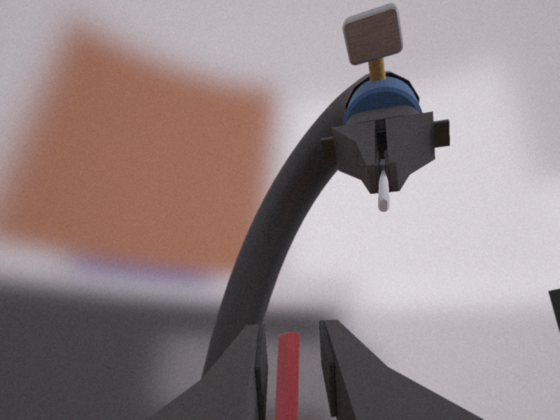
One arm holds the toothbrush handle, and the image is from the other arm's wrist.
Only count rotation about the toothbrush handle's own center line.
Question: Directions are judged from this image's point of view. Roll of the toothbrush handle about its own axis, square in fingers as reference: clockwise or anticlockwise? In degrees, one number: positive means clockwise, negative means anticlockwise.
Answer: +6

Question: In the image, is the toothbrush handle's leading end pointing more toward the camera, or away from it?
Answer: Toward

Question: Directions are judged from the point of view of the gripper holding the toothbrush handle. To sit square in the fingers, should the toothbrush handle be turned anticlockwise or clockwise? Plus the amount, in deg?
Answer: Clockwise, 6 deg

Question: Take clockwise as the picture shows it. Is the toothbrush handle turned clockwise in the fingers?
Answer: Yes
